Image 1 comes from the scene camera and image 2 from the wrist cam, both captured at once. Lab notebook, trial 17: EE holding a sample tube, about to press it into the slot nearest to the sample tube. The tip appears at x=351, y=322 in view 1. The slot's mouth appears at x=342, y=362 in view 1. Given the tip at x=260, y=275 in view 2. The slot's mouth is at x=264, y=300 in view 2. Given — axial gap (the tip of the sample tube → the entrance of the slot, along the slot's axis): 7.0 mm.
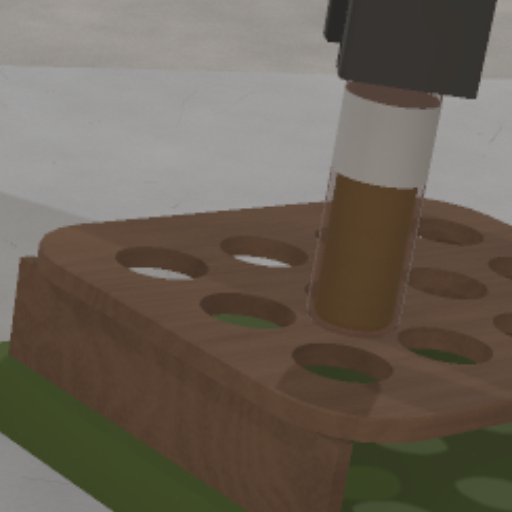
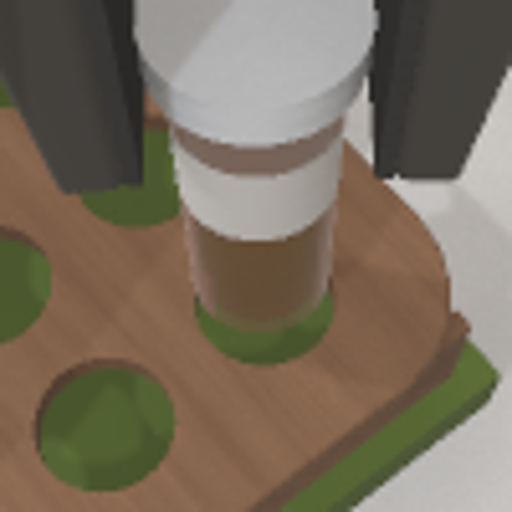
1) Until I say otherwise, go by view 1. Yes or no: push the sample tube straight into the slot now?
Yes. It's lined up and straight, so push it straight in.
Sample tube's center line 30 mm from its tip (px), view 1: x=384, y=144
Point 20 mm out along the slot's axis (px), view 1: x=363, y=246
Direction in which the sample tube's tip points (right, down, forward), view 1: [-0.17, 0.92, 0.34]
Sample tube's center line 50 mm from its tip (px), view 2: x=255, y=26
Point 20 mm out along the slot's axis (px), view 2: x=262, y=228
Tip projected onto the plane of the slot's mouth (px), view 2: x=261, y=298
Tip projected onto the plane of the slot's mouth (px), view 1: x=344, y=362
